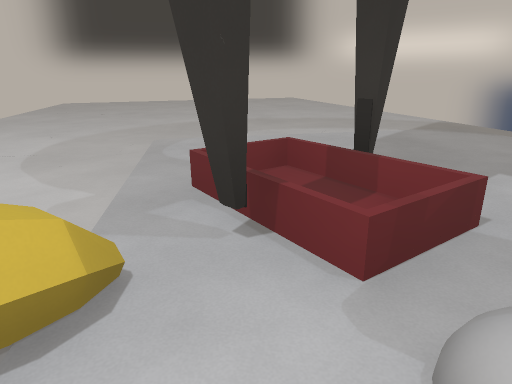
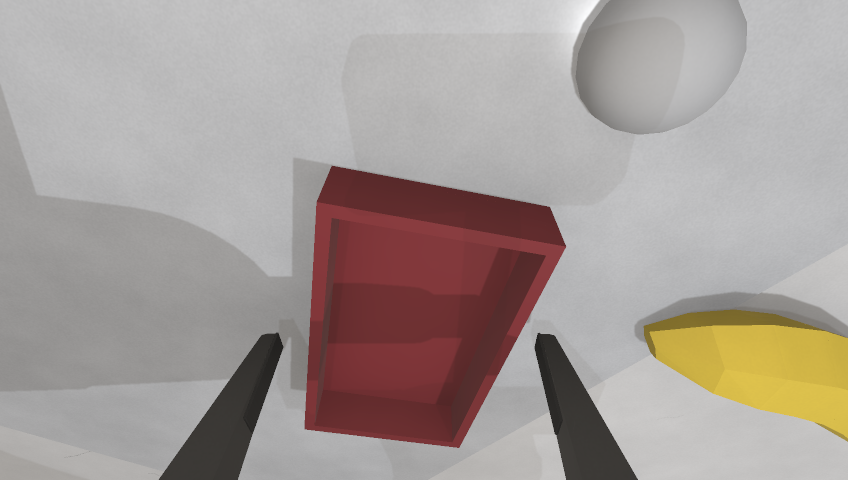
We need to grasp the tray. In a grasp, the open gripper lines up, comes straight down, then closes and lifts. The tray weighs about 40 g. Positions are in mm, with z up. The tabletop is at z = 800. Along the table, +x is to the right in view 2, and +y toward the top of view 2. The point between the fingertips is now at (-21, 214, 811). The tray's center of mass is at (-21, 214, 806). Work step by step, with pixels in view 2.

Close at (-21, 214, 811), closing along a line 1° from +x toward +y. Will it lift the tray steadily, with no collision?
Open fingertips: (281, 339) and (535, 340)
Their height above the table: 11 mm
Way in: clear.
The fingers overlap it by 8 mm from their tips.
Width at the pads: 68 mm
Once gripped, the pads press on it about 10° from head-on.
Weight: about 40 g
Center of mass: (408, 327), 4 mm horizontally from the middle of where it's gripped
The pads can hold that.
Answer: Yes
